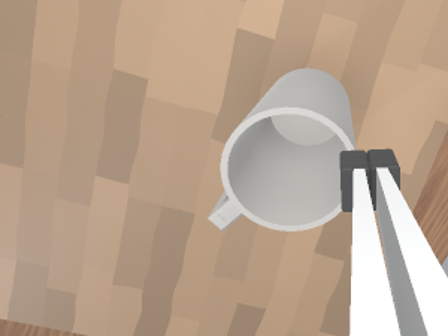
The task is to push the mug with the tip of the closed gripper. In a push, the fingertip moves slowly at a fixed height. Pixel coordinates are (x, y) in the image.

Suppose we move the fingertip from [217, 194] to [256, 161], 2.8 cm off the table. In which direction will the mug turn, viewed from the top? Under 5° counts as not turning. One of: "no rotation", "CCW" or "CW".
no rotation
